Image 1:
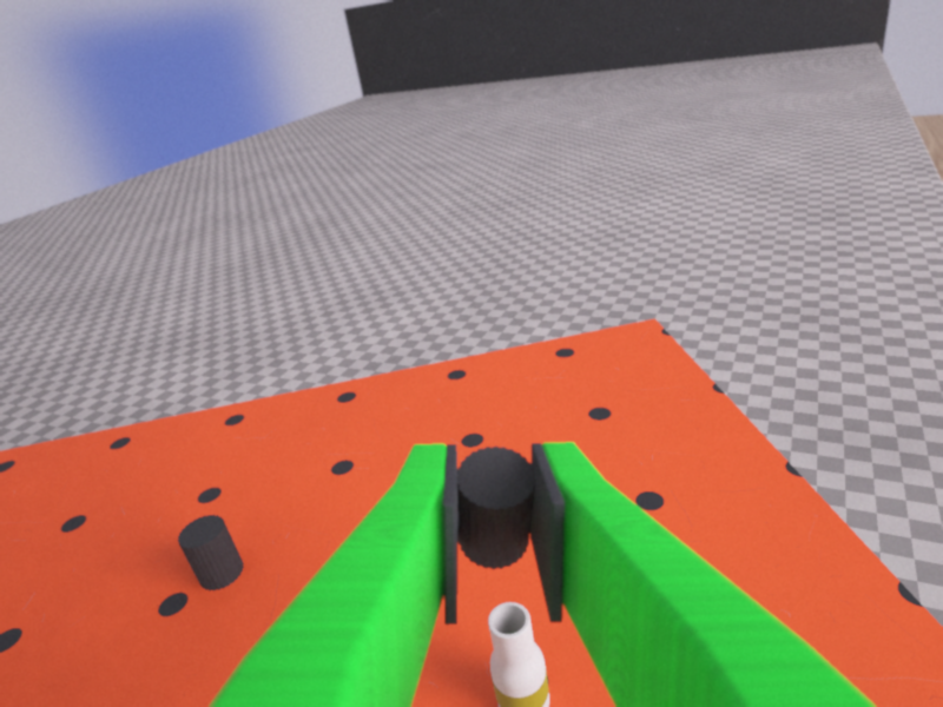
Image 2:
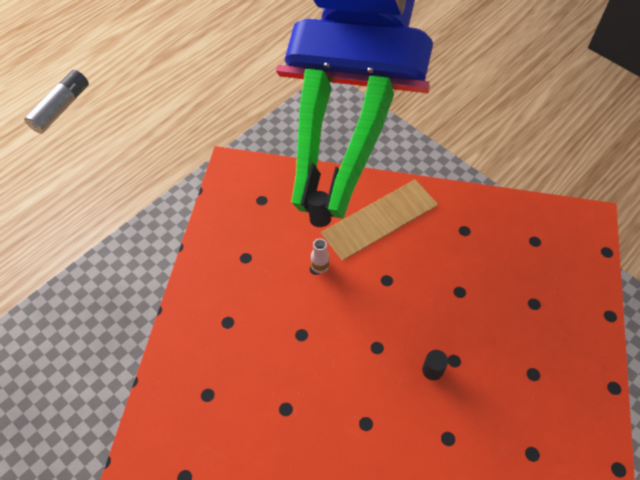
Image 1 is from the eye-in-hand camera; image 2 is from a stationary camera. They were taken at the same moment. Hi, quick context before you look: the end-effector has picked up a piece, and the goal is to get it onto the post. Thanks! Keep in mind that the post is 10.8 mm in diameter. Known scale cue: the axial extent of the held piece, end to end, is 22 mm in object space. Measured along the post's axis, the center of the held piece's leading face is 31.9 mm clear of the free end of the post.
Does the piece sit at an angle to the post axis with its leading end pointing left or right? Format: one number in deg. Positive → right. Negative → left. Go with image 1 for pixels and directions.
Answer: -7

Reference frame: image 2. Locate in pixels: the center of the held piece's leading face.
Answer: [320, 219]

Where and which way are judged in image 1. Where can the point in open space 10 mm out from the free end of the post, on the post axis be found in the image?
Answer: [504, 593]

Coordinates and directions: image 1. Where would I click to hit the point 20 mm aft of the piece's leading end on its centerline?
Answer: [495, 482]

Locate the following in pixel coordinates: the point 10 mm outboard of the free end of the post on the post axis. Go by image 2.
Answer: [320, 237]

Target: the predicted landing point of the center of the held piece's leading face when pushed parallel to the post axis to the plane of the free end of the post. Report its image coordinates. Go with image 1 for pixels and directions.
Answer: [510, 627]

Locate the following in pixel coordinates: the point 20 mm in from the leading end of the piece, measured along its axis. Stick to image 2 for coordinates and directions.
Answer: [318, 200]

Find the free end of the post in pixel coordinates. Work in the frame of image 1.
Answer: [508, 619]

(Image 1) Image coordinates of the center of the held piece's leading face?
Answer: [493, 537]

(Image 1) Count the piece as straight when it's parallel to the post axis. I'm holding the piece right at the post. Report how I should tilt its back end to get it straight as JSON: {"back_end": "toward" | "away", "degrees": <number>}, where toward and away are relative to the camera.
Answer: {"back_end": "away", "degrees": 12}

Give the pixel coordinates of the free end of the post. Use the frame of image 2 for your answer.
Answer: [320, 244]

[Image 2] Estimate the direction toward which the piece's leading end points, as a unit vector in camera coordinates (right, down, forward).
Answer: [0.08, 0.70, 0.71]

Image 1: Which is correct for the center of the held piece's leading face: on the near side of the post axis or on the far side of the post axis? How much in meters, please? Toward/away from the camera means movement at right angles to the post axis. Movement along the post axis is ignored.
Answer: near side, 0.0024 m

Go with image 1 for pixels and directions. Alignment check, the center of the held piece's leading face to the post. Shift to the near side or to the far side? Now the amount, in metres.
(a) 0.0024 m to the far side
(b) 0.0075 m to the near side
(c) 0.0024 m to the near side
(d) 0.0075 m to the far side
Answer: a

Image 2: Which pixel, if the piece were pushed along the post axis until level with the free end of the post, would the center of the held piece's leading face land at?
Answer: [320, 241]
